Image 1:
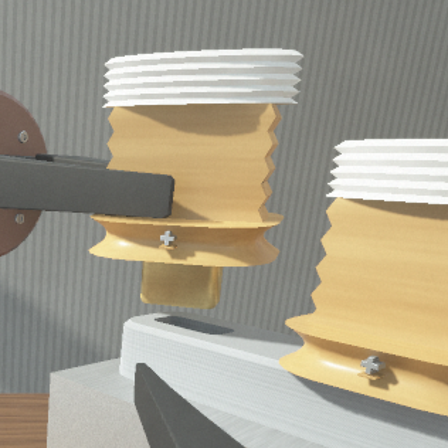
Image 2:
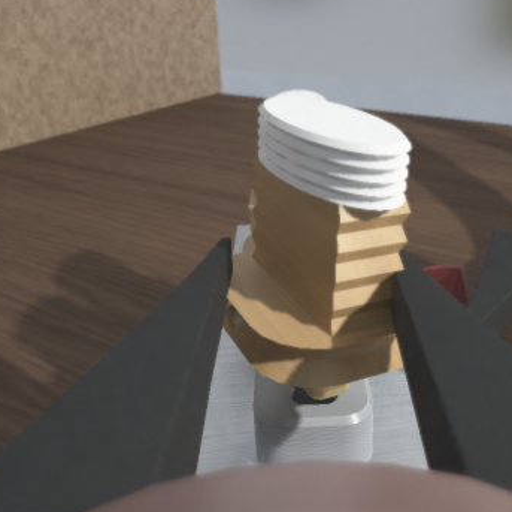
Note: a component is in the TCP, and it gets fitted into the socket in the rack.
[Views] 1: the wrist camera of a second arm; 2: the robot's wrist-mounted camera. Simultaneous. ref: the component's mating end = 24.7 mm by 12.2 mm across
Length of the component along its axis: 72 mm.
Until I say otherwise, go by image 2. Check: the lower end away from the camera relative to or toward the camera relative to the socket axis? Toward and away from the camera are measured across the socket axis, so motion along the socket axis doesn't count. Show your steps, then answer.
Image 2: lower end at [312, 373], socket at [313, 377]
Image 1: lower end at [179, 302], socket at [193, 324]
Let g be the gap along the axis, d the offset away from image 2's camera, and s the offset to the right in image 2
s ≈ -0.1 mm
In image 2 it looks 1.2 mm out along the axis: 0.81 g + 0.58 d = 1.2
In image 1 it looks 6.9 mm out along the axis: 0.98 g - 0.13 d - 0.17 s = 6.9
Solving: g = 6.2 mm, d = -6.5 mm
So: Toward
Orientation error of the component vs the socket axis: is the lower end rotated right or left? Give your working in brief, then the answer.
Lower end at [312, 373]
50 mm back along its center line: [322, 206]
If it were straight, that would be at [309, 207]
The difference has a component of 12.8 px right
At about 3.99 px/mm, that's 12.8 / 3.99 = 3.2 mm
Its top leans asin(3.2 / 50) = 4° that way, so its lower end points left
So: Left
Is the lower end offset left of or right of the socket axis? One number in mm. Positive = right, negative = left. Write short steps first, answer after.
Lower end at [312, 373], socket at [313, 377]
Gap along the axis ≈ 6.2 mm
Pushed straight in, it lands at [313, 391]
Its miss has a component of 0.5 px left
Scale that way ≈ 3.42 px/mm
Offset = 0.5 / 3.42 = 0.1 mm
So: -0.1
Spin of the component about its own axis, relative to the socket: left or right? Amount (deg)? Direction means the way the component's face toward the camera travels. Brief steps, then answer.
Across its lower end, its midline runs from [294, 378] to [330, 368]
Matched to the socket, that would run from [292, 372] to [333, 373]
So it's rolled about 25° right
So: Right, 25 degrees
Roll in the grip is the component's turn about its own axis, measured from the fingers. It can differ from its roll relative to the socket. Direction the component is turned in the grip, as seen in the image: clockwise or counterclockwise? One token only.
counterclockwise
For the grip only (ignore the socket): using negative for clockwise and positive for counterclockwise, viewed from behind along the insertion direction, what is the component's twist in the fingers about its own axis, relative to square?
27°
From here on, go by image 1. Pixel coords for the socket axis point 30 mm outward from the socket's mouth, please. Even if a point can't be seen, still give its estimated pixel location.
[204, 229]
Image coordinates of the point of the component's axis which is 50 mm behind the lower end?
[192, 139]
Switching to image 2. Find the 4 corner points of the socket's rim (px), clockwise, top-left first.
[290, 354], [332, 352], [339, 403], [291, 405]
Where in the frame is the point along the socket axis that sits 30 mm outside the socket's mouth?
[311, 287]
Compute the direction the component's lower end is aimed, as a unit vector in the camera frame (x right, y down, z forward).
[-0.05, 0.91, 0.42]
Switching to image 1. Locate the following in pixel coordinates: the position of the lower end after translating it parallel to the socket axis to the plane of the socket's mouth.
[177, 320]
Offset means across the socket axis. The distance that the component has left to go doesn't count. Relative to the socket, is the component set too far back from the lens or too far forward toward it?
Too far back from the lens, 4.1 mm.
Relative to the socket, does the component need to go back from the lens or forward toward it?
Forward toward the lens, 4.1 mm.
